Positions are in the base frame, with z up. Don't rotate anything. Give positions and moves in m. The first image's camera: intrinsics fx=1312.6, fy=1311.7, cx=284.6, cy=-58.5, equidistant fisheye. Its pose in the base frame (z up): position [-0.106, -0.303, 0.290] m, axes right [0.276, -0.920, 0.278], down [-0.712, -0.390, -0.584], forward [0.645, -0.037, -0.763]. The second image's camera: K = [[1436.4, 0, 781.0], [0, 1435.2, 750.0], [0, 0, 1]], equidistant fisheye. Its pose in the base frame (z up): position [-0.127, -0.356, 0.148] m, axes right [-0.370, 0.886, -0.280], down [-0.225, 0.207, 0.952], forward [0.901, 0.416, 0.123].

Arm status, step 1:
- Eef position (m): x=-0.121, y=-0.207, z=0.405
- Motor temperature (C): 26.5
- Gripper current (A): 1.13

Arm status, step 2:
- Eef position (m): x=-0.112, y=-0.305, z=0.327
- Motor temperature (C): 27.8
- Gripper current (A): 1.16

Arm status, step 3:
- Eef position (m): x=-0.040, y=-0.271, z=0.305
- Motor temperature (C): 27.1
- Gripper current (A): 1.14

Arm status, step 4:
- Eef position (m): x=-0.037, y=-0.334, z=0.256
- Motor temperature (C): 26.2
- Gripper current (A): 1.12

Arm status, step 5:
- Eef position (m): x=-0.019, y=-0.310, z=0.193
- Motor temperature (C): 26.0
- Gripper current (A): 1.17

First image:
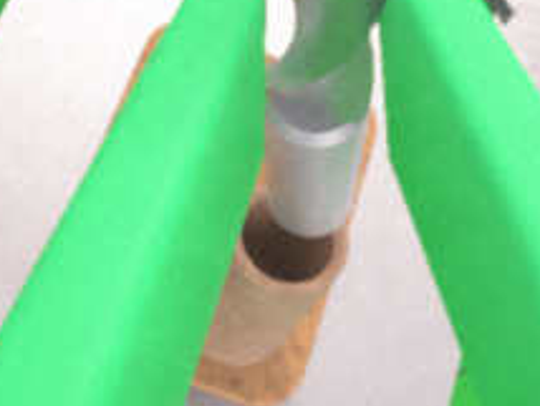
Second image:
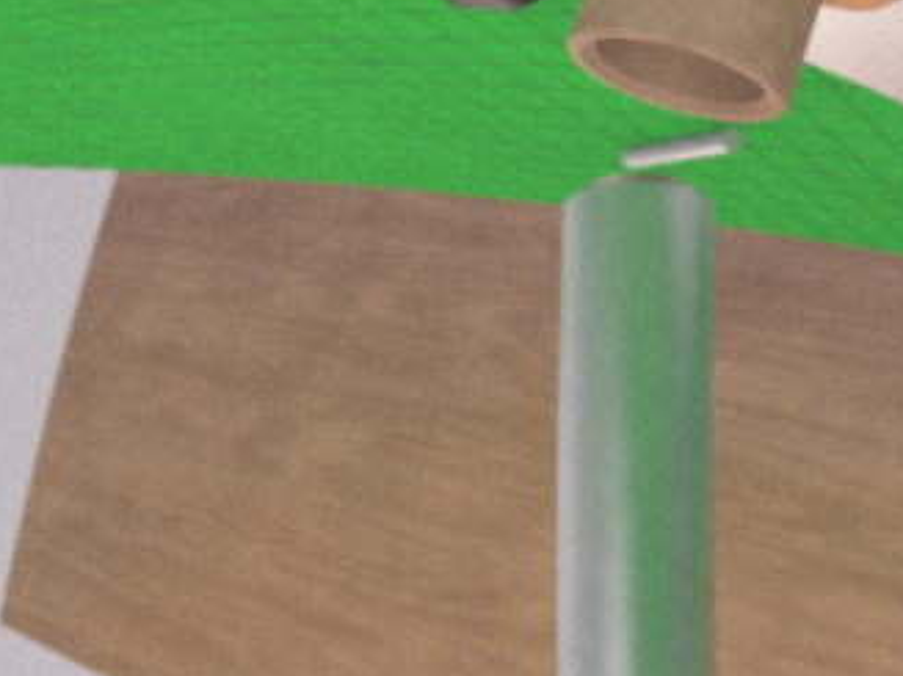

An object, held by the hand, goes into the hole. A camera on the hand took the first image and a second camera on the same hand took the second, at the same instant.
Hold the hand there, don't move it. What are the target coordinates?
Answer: x=-0.019, y=-0.310, z=0.193
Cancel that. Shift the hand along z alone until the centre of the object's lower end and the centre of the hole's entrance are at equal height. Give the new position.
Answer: x=-0.019, y=-0.310, z=0.182
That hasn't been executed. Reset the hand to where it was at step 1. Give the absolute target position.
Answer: x=-0.121, y=-0.207, z=0.405
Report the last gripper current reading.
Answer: 1.17 A
